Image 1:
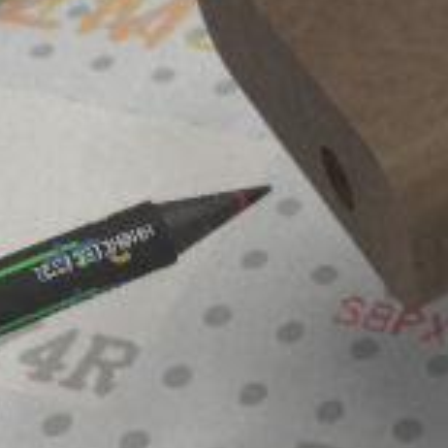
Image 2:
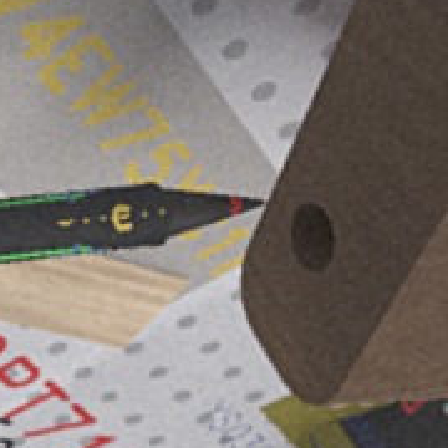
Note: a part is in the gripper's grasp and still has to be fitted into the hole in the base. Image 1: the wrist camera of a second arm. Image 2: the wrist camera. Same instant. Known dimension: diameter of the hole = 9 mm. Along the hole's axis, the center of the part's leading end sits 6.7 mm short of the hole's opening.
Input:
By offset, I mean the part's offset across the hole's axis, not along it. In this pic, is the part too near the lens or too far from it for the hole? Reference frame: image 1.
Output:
Too far
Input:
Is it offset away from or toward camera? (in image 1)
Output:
Away
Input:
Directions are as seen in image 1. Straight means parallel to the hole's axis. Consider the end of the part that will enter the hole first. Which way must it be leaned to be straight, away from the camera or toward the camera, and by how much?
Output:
Toward the camera, 2°
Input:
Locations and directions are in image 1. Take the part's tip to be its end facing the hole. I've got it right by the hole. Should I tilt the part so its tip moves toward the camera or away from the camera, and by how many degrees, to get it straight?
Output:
Tip toward the camera, 2°
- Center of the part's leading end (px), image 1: [271, 187]
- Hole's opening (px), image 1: [337, 178]
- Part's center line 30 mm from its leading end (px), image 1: [19, 289]
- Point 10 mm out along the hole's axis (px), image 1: [259, 211]
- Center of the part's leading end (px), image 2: [263, 202]
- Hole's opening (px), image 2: [311, 237]
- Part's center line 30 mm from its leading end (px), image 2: [24, 228]
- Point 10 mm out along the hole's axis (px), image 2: [231, 242]
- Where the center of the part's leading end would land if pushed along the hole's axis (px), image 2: [318, 198]
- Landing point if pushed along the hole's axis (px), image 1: [322, 166]
